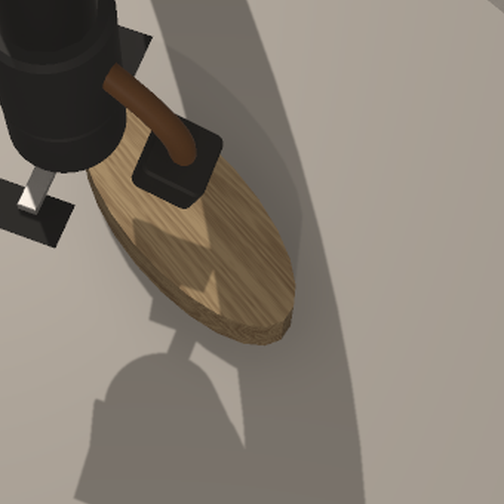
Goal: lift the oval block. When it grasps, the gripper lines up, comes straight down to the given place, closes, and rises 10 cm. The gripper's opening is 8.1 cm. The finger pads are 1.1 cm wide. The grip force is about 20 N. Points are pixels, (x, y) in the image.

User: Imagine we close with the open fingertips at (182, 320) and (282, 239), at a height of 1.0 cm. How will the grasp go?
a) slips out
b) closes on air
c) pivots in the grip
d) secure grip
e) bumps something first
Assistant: d
